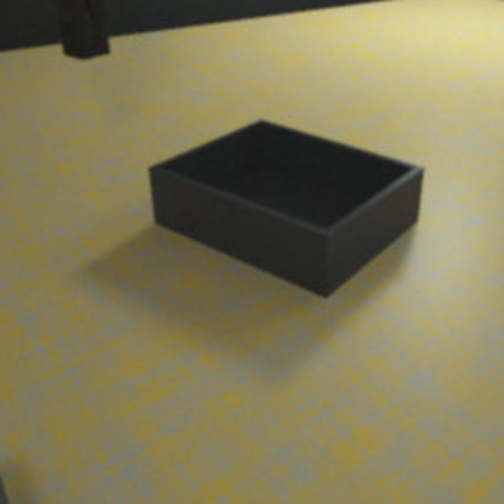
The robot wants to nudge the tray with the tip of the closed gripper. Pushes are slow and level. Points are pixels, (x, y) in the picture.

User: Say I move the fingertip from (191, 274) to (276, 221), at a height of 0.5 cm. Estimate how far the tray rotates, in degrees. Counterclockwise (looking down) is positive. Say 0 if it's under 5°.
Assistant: 0
